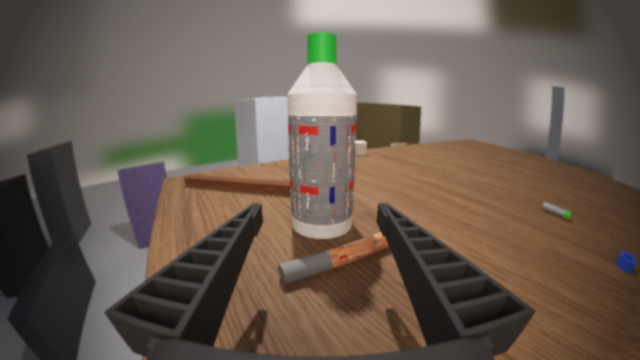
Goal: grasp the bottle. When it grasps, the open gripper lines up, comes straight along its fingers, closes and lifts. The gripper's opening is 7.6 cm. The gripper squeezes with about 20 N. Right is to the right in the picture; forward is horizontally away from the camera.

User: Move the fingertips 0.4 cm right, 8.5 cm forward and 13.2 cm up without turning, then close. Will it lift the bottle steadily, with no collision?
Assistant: No

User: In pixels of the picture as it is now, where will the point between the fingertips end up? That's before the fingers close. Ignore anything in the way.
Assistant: (323, 37)

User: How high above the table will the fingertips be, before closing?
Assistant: 19.1 cm

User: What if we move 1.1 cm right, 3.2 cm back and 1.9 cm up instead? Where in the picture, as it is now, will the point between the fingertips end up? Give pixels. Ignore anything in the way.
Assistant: (341, 207)

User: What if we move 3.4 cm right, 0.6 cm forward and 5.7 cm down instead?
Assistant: (362, 272)

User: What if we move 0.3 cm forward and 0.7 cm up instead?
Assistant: (319, 202)

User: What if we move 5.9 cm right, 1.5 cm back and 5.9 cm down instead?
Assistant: (399, 290)
